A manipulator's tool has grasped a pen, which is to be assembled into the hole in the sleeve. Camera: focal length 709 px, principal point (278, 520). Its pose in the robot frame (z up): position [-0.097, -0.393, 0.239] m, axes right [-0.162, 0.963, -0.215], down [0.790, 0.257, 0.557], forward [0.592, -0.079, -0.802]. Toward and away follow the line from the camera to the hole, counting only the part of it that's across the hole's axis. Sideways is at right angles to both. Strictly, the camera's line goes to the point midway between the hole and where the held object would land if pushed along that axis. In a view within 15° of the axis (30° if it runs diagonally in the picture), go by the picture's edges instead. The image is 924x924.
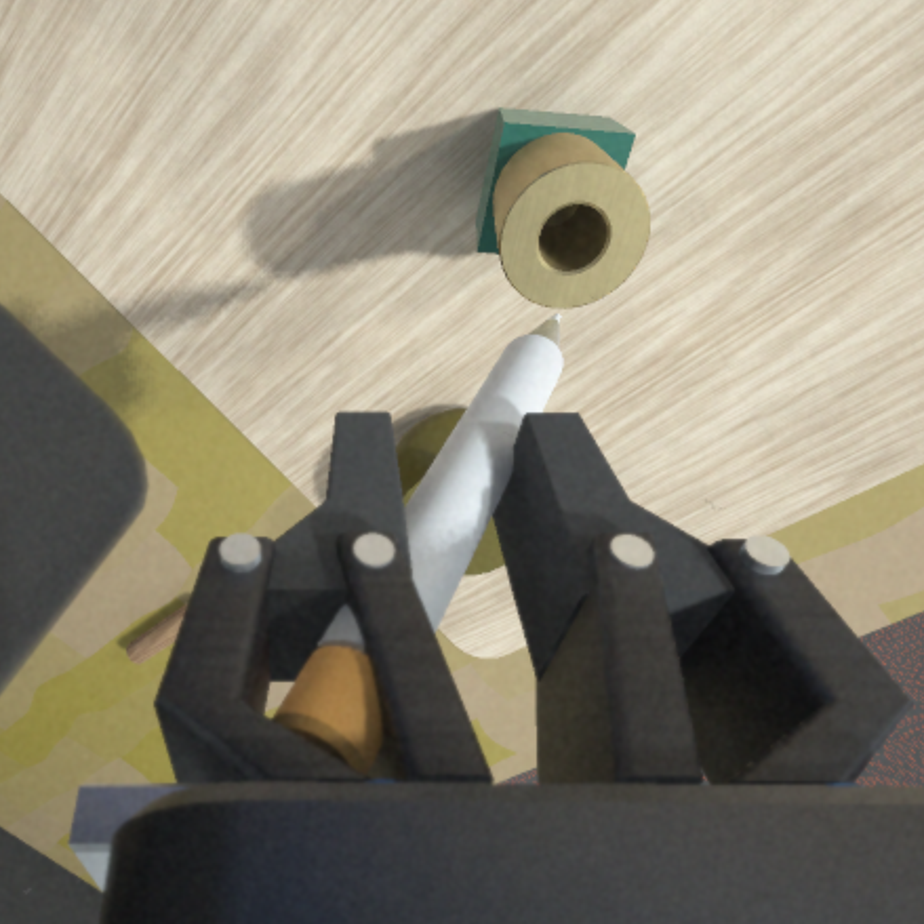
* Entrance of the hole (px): (572, 239)
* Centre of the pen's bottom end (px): (557, 315)
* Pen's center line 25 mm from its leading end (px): (527, 369)
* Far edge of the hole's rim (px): (583, 268)
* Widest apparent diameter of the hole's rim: 74 px
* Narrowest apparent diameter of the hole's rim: 62 px
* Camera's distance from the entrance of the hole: 16.2 cm
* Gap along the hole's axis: 4.0 mm
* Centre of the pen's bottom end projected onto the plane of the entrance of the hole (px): (555, 309)
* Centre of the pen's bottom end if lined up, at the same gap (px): (575, 244)
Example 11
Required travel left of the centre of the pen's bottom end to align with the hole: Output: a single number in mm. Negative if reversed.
-7.5
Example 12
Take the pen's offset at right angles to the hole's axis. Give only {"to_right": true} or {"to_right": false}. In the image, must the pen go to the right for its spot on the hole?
{"to_right": true}
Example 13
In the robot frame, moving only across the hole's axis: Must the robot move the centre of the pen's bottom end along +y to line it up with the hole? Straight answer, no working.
No
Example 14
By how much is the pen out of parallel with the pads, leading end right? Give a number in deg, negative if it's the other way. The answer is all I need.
+28
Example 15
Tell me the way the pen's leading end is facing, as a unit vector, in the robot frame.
[-0.15, 0.26, -0.96]
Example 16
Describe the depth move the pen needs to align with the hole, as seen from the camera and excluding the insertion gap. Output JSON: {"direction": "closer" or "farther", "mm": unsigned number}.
{"direction": "closer", "mm": 11.8}
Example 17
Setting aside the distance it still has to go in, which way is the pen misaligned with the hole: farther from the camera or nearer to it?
Farther
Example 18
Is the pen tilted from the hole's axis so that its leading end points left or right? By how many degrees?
17° right
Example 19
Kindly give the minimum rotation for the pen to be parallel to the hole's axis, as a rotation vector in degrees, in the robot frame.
[-15, -9, 0]
